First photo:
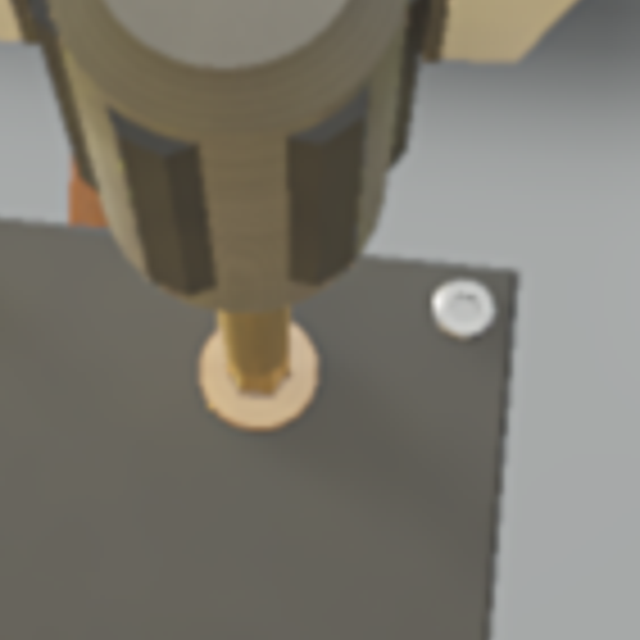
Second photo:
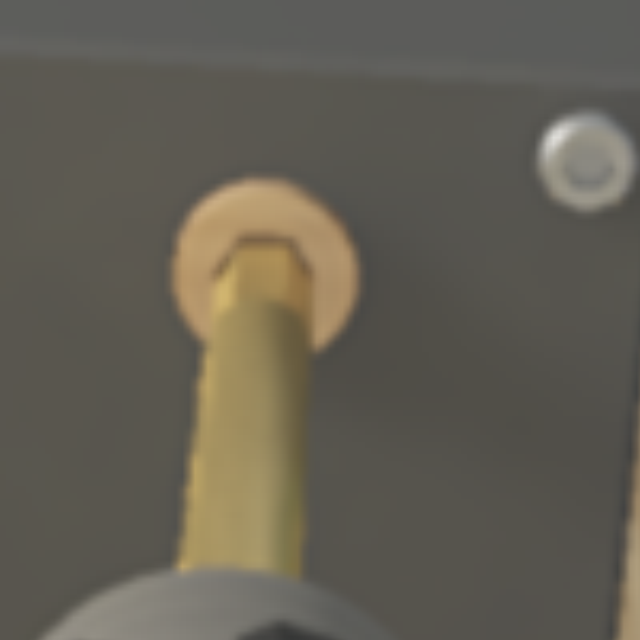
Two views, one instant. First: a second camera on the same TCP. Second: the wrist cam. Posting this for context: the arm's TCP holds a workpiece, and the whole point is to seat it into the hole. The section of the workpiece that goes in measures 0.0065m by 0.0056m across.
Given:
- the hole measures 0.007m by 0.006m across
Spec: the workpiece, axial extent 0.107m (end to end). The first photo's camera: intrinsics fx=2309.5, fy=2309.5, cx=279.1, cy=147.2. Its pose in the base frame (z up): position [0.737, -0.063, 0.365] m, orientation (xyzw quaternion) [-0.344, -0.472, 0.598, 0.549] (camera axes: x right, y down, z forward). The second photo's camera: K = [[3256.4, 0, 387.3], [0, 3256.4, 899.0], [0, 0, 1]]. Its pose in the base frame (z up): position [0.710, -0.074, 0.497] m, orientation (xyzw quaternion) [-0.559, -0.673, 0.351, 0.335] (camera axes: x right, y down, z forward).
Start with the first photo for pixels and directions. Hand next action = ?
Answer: Twist the workpiece 3.3 deg clockwise, as seen from its back end. Then guide it straight in.
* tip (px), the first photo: (258, 367)
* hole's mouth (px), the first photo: (258, 370)
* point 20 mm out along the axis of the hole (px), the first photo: (255, 321)
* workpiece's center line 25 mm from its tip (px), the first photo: (254, 304)
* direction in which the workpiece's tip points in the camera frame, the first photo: [0.01, 0.32, 0.95]
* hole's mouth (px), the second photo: (265, 278)
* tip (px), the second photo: (265, 287)
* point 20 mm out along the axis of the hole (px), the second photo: (254, 400)
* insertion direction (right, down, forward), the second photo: [0.00, -0.53, 0.85]
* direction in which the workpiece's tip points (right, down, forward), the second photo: [0.00, -0.53, 0.85]
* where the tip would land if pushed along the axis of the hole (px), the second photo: (265, 279)
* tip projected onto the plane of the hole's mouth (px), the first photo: (259, 370)
